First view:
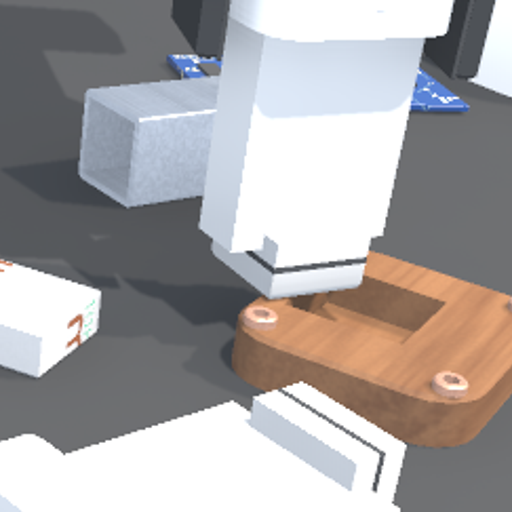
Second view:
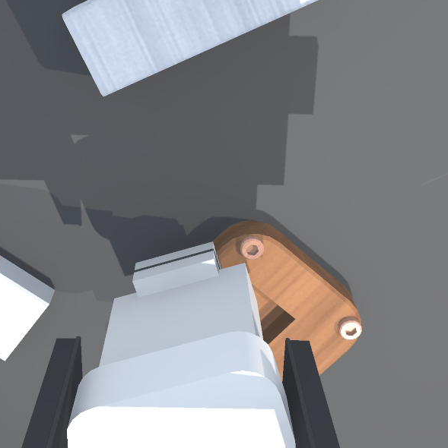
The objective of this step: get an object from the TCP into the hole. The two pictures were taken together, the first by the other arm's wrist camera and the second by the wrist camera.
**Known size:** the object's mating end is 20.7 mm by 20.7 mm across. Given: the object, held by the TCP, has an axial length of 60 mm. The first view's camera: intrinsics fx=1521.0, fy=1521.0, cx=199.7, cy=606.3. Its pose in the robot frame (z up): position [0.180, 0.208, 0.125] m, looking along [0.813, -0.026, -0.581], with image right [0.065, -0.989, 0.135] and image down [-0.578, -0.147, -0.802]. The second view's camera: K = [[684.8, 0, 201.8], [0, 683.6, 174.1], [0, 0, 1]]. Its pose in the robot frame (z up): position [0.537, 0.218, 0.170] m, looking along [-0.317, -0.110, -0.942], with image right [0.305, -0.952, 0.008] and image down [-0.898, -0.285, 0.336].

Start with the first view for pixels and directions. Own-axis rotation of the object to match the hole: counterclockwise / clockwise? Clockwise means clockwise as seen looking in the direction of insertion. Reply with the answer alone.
counterclockwise

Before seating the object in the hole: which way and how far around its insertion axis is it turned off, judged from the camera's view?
clockwise 31°

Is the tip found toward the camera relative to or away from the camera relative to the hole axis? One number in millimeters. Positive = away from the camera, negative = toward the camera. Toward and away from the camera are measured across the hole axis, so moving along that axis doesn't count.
+6.2

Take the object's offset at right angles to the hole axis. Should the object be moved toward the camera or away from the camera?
toward the camera

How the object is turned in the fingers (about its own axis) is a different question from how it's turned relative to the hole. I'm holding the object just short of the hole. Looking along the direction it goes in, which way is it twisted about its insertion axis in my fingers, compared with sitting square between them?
Counterclockwise

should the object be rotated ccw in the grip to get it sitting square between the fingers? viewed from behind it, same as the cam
no
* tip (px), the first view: (284, 271)
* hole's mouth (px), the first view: (367, 303)
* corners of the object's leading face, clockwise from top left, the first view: (214, 255), (298, 245), (356, 287), (269, 299)
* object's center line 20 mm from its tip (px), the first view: (303, 169)
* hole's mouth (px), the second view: (233, 322)
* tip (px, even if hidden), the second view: (186, 284)
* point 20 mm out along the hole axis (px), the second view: (237, 366)
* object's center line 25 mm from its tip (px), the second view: (184, 337)
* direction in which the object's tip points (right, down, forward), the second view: [-0.01, -0.34, 0.94]
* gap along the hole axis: 0.6 mm
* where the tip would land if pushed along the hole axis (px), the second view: (186, 283)
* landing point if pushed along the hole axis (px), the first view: (284, 274)

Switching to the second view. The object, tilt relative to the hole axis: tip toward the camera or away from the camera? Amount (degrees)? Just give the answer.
0 degrees

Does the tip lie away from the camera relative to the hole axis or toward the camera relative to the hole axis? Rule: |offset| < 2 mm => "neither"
toward
